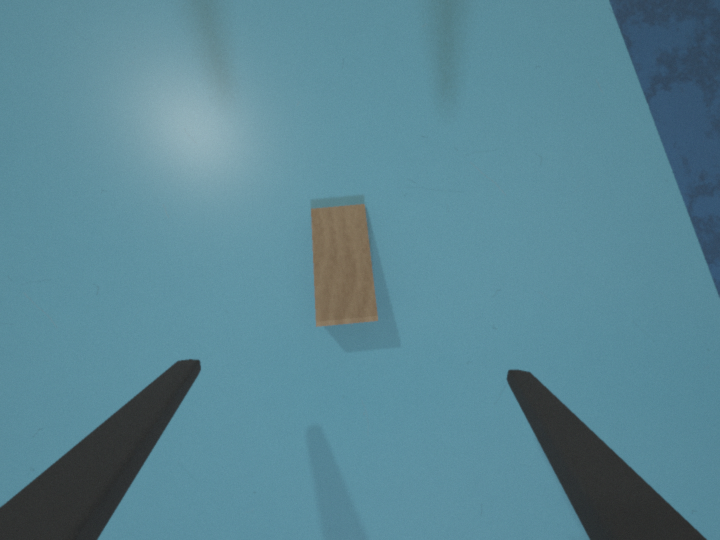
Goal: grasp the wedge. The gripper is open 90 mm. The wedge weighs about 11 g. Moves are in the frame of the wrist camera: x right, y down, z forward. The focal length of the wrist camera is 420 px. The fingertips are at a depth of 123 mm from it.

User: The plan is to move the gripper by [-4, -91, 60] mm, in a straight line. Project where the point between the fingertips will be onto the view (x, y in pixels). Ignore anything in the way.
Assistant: [346, 128]

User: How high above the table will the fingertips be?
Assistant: 15 mm

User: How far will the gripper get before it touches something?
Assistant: All the way
